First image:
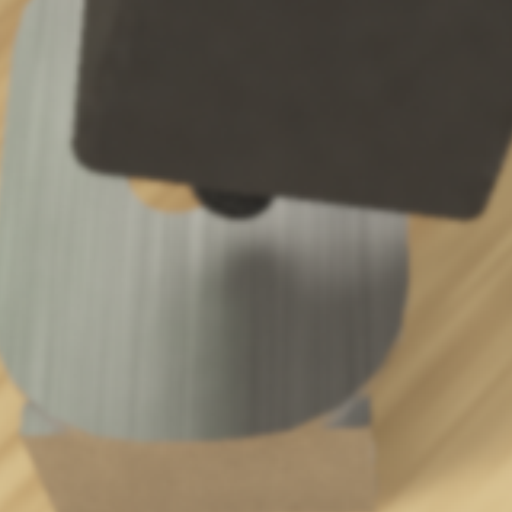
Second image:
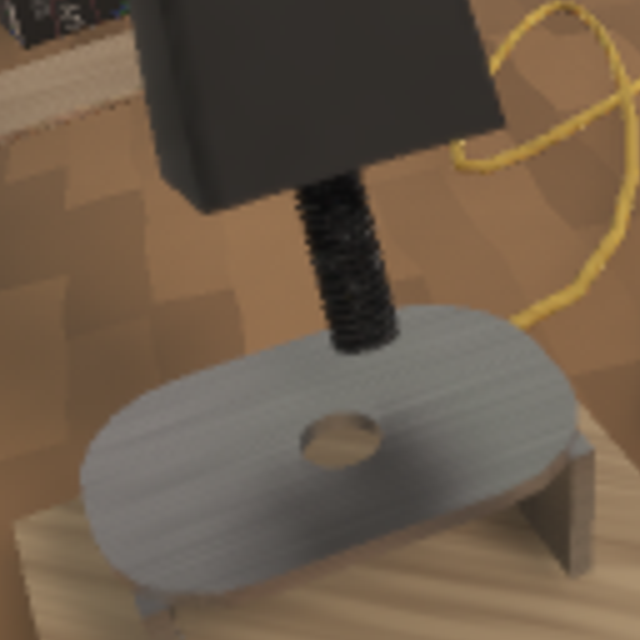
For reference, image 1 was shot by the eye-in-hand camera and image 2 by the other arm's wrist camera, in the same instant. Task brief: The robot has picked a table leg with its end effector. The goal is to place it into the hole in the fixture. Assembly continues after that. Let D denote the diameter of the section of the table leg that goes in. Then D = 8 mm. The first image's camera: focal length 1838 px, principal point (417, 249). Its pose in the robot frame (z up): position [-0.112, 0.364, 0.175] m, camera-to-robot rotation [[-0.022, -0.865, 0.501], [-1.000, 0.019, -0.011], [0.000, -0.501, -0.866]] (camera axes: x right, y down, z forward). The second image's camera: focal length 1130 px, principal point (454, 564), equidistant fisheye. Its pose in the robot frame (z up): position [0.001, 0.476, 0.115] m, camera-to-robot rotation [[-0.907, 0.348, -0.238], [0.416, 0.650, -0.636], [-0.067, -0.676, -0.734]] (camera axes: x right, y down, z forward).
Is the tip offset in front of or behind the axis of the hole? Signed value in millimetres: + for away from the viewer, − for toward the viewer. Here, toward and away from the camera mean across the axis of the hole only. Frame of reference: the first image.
-7

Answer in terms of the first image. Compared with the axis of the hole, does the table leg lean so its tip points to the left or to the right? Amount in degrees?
Left, 16 degrees

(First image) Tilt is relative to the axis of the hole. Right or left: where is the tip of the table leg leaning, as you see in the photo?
left
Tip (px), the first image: (232, 183)
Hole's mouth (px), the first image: (178, 169)
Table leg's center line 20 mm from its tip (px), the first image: (281, 45)
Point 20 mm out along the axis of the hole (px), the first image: (150, 36)
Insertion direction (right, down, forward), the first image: [0.00, 0.50, 0.87]
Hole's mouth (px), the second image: (340, 438)
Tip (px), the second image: (366, 340)
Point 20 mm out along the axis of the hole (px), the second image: (313, 287)
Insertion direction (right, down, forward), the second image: [0.07, 0.68, 0.73]
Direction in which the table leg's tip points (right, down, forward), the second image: [0.19, 0.82, 0.54]
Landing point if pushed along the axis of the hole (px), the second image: (374, 392)
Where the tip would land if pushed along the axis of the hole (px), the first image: (239, 228)
